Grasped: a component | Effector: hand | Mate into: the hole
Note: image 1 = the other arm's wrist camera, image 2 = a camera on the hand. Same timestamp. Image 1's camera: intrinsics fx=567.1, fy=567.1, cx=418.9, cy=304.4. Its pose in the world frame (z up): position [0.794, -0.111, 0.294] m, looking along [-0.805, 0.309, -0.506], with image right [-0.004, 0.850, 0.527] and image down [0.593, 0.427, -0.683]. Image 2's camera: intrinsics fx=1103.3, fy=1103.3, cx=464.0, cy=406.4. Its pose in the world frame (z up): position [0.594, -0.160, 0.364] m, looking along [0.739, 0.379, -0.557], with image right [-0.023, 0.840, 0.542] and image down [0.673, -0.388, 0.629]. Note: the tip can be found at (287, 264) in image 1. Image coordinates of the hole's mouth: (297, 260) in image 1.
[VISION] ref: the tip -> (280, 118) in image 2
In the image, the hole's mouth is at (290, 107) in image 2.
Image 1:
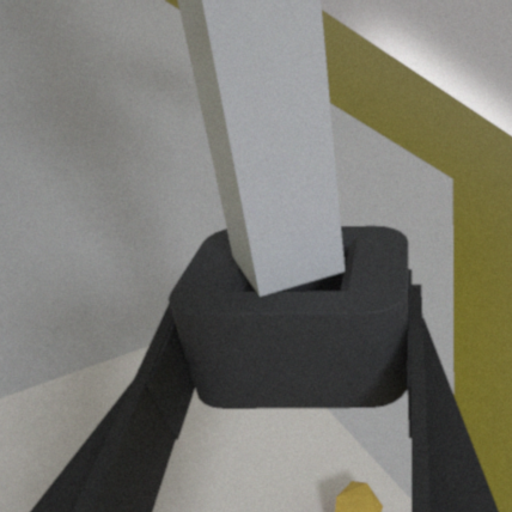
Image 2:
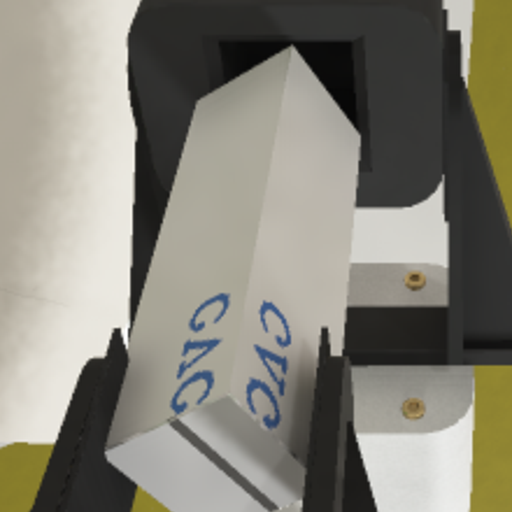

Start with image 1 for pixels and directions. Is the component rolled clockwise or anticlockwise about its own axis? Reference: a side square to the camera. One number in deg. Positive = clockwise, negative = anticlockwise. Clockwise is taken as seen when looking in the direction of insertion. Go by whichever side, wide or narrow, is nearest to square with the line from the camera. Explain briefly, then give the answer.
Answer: Across its tip, its midline runs from (245, 276) to (327, 253)
Square to the camera, that would run from (243, 270) to (330, 259)
So it's rolled about 16° anticlockwise
=> -16

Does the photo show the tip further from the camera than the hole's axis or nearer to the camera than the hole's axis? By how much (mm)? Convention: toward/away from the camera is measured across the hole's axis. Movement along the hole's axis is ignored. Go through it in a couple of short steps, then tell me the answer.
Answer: Image 1: tip at (287, 264), hole at (297, 260)
Image 2: tip at (280, 118), hole at (290, 107)
Let g be the gap along the axis, d the offset away from image 1's camera, and s the offset to the right in image 1
s ≈ -2.2 mm
In image 1 it looks -0.5 mm out along the axis: 0.87 g + 0.49 d = -0.5
In image 2 it looks 2.0 mm out along the axis: 0.53 g - 0.75 d - 0.4 s = 2.0
Solving: g = 0.2 mm, d = -1.4 mm
=> 1.4 mm nearer

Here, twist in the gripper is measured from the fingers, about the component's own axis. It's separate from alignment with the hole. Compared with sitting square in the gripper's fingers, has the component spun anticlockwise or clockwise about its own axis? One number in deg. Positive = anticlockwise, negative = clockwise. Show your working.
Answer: Across its tip, its midline runs from (245, 276) to (327, 253)
Square in the fingers, that would run from (245, 264) to (330, 264)
So it's rolled about 31° anticlockwise
=> 31

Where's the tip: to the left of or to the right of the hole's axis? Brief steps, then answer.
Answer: Tip at (287, 264), hole at (297, 260)
Gap along the axis ≈ 0.1 mm
Pushed straight in, it lands at (288, 265)
Its miss has a component of 10.4 px to the left
Scale that way ≈ 4.76 px/mm
Offset = 10.4 / 4.76 = 2.2 mm
=> Left

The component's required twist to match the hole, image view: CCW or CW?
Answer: CW

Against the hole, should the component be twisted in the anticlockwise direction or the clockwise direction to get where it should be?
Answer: clockwise

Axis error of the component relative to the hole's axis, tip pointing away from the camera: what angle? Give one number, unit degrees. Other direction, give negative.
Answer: 0
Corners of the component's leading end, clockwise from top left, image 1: (233, 257), (311, 237), (344, 272), (260, 297)
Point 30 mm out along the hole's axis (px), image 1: (278, 121)
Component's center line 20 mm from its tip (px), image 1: (274, 175)
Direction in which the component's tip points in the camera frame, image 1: [0.00, 0.82, 0.57]
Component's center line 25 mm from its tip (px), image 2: (263, 213)
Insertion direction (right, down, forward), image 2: [-0.02, -0.72, 0.69]
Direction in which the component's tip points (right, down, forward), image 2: [-0.02, -0.72, 0.69]
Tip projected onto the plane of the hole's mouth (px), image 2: (280, 117)
